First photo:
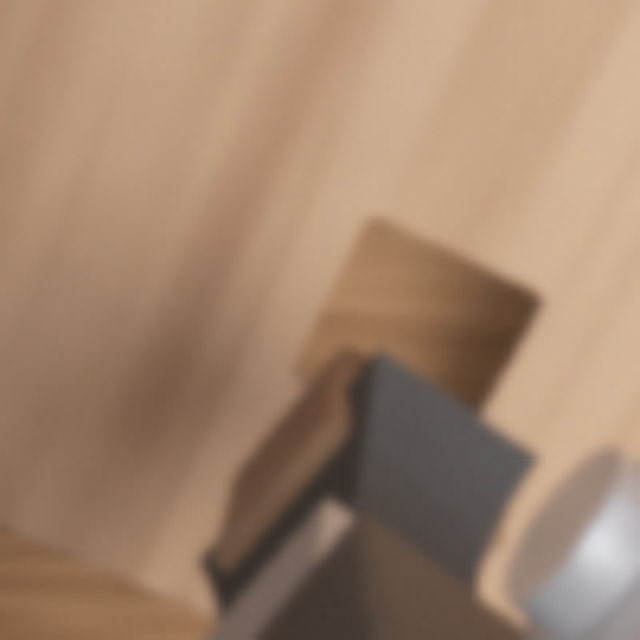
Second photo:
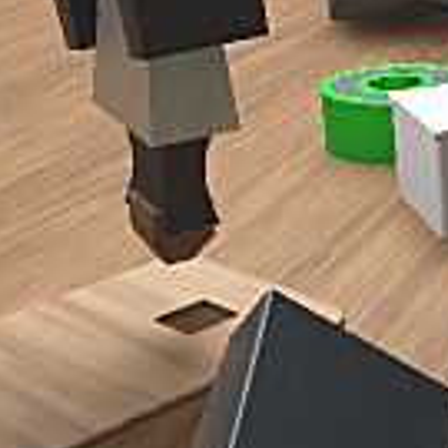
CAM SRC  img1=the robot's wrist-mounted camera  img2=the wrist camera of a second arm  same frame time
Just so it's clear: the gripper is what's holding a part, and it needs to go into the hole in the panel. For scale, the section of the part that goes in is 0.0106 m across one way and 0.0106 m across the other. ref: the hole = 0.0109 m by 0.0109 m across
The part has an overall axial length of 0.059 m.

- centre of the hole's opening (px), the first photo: (416, 338)
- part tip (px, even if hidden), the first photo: (381, 412)
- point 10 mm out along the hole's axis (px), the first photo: (408, 428)
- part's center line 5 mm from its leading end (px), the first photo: (371, 471)
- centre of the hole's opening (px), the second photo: (196, 317)
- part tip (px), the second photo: (174, 256)
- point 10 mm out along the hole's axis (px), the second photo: (188, 263)
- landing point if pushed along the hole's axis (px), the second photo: (184, 319)
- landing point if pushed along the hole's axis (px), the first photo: (392, 308)
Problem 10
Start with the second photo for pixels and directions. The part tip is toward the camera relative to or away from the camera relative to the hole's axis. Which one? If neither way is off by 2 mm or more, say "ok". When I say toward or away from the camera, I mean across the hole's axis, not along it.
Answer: ok
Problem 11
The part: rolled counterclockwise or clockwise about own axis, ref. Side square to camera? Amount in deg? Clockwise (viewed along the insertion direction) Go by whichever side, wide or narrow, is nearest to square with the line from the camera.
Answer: 24° counterclockwise
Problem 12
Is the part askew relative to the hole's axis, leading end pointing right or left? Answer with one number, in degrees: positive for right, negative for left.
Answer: -4
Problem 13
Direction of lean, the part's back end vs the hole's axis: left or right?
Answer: right
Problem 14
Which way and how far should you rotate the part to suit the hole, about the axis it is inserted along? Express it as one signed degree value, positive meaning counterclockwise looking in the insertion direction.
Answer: +11°
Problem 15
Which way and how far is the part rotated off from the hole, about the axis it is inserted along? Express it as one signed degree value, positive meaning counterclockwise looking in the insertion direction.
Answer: -11°
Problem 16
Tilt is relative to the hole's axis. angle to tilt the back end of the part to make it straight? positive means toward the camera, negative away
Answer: -6°
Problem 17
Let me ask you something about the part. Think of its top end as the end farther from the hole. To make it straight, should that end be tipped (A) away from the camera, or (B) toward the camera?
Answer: A
